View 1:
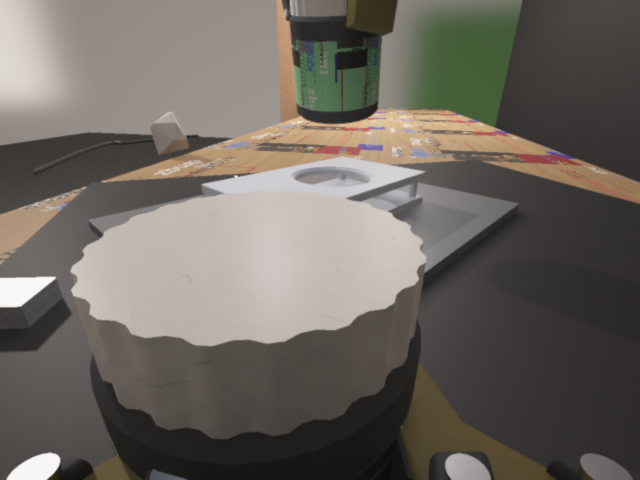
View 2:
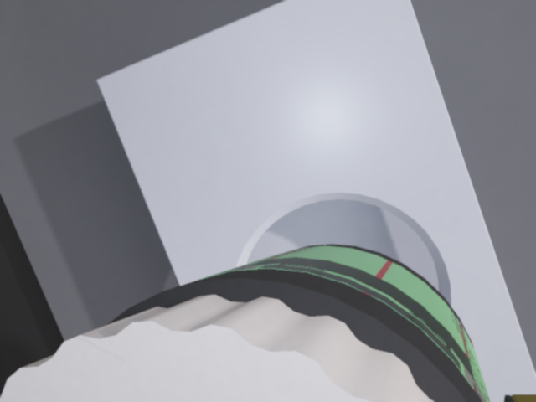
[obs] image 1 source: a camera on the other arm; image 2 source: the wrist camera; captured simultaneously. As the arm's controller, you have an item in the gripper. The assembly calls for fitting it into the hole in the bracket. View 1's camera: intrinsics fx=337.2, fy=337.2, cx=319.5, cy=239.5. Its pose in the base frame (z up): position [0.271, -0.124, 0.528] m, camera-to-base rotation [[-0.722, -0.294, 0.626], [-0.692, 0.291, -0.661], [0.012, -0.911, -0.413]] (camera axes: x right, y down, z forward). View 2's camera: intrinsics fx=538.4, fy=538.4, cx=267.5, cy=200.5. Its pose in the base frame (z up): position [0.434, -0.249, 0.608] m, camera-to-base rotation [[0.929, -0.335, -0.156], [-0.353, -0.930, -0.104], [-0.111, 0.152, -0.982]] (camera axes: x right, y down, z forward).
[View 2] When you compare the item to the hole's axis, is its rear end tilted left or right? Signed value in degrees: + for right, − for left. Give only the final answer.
-10
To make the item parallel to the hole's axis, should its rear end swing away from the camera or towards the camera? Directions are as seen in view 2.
Away
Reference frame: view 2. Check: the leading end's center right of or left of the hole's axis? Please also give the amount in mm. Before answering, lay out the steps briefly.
Leading end at (336, 379), hole at (339, 300)
Gap along the axis ≈ 40.7 mm
Pushed straight in, it lands at (333, 304)
Its miss has a component of 5.4 px left
Scale that way ≈ 3.9 px/mm
Offset = 5.4 / 3.9 = 1.4 mm
Answer: 1.4 mm left
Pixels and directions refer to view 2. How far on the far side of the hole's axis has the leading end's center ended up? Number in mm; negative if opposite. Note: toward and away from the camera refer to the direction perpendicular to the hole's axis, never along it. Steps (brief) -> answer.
View 2: leading end at (336, 379), hole at (339, 300)
View 1: leading end at (337, 111), hole at (332, 175)
Let g be the gap along the axis, d the offset away from view 2's camera, and s the offset to the right in view 2
s ≈ -1.4 mm
In view 2 it looks 14.3 mm out along the axis: 0.33 g + 0.94 d + 0.01 s = 14.3
In view 1 it looks 39.4 mm out along the axis: 0.97 g + 0.12 d + 0.2 s = 39.4
Solving: g = 40.8 mm, d = 0.9 mm
Answer: +0.9
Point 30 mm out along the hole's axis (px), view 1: (334, 129)
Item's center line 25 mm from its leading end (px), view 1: (336, 67)
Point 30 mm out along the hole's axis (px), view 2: (342, 349)
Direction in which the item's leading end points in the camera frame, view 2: [0.29, 0.01, 0.96]
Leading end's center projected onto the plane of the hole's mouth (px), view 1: (335, 175)
